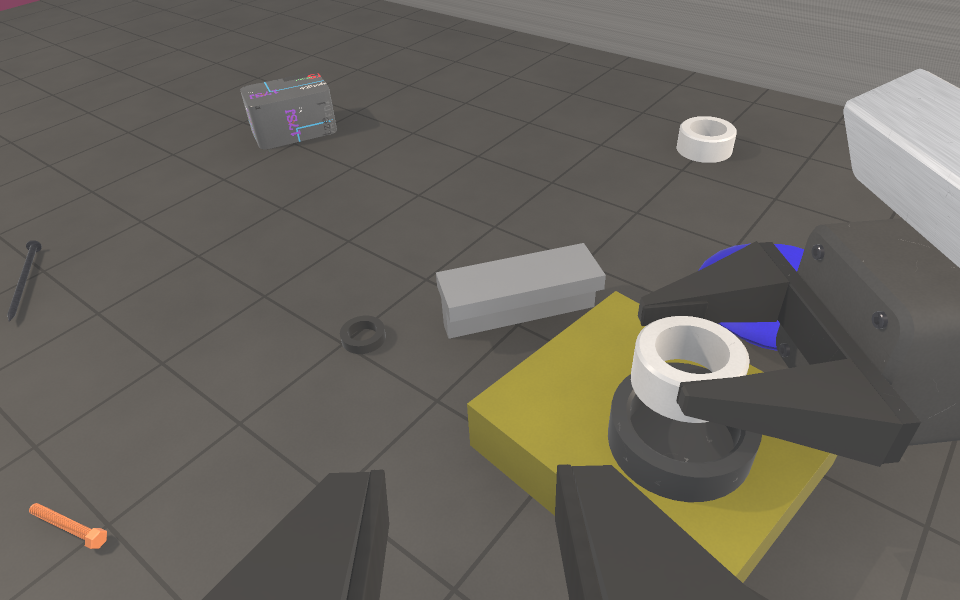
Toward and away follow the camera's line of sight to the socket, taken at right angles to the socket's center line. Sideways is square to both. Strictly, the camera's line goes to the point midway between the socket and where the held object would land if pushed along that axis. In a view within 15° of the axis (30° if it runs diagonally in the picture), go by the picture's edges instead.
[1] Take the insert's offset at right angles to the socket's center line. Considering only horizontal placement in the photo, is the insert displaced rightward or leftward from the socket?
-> It's displaced leftward.

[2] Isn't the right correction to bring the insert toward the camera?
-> Yes

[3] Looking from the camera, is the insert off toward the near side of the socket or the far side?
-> Far side

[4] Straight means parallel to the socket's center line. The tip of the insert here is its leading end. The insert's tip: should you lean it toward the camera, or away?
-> away

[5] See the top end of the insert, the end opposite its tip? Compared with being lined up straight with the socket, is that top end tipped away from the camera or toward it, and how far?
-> Away from the camera, 3 degrees.
